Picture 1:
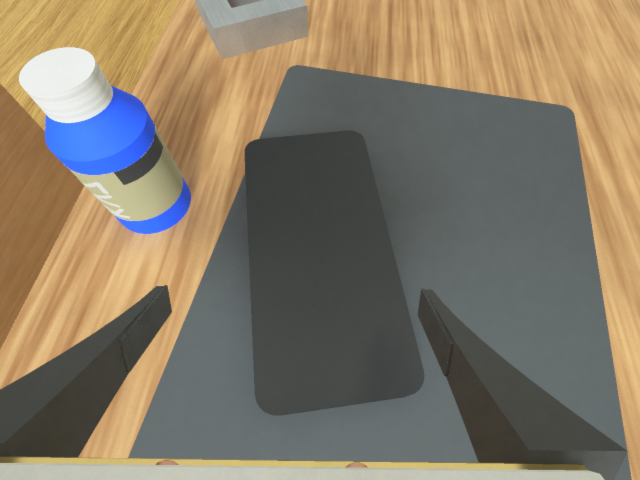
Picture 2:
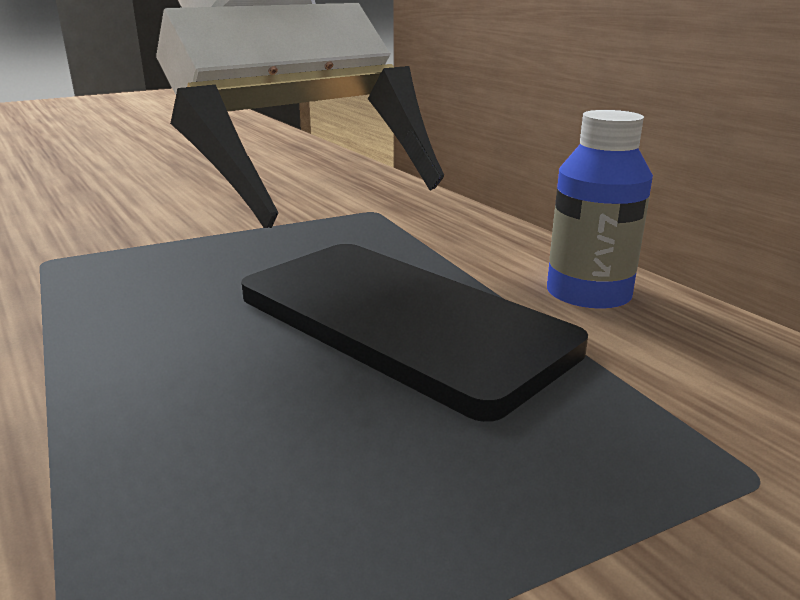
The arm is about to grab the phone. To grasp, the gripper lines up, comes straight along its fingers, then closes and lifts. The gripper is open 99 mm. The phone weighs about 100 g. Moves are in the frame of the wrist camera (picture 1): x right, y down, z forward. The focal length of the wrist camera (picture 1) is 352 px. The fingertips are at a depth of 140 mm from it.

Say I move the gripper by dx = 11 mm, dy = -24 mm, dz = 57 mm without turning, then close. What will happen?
It's held firmly, and lifts cleanly.

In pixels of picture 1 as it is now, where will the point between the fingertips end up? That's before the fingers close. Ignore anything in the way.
(322, 240)

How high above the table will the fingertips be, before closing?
9 mm

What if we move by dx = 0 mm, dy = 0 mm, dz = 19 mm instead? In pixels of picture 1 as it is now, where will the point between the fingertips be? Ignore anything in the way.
(297, 292)

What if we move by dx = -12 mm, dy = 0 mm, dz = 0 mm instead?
(264, 300)
